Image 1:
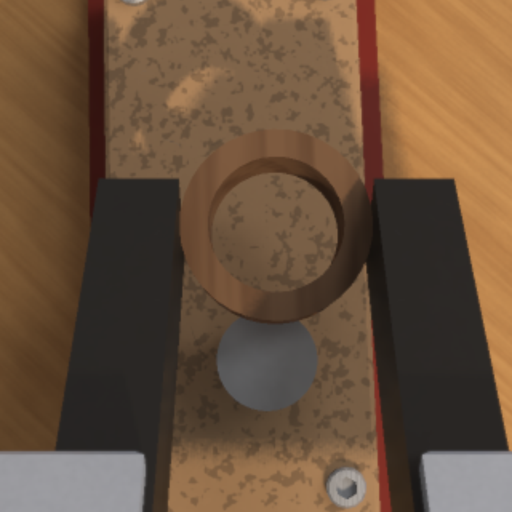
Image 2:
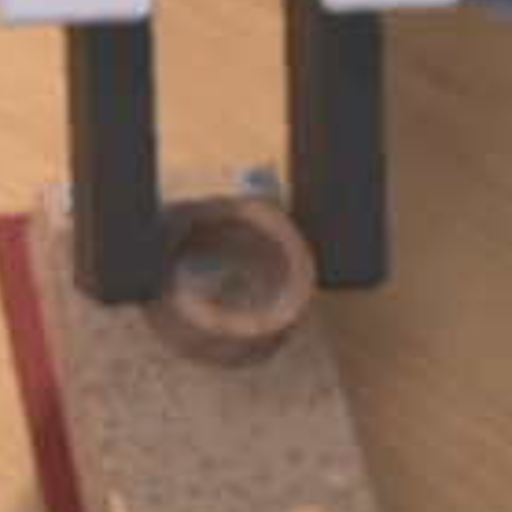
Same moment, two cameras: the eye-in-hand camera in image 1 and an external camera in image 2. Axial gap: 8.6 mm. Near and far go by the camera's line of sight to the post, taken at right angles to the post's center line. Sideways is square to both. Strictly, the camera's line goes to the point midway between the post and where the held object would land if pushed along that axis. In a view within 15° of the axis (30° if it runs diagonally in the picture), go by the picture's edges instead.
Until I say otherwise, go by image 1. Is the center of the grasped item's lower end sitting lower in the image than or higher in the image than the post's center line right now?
Higher
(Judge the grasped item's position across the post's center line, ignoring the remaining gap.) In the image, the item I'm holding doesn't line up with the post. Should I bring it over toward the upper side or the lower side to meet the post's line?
lower
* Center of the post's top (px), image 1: (267, 359)
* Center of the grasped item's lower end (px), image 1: (274, 234)
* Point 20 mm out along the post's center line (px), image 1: (268, 359)
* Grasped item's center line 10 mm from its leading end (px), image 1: (276, 225)
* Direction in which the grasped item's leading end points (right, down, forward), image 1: [0.00, 0.14, 0.99]
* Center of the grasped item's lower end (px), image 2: (217, 301)
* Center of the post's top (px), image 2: (190, 236)
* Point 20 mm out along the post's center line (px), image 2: (216, 169)
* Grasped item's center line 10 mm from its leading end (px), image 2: (231, 268)
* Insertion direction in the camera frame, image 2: [-0.08, 0.54, 0.84]
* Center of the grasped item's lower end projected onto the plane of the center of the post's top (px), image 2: (205, 327)
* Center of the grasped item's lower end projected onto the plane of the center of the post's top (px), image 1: (273, 242)
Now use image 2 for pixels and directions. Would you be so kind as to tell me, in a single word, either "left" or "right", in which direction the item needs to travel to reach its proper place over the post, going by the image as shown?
left
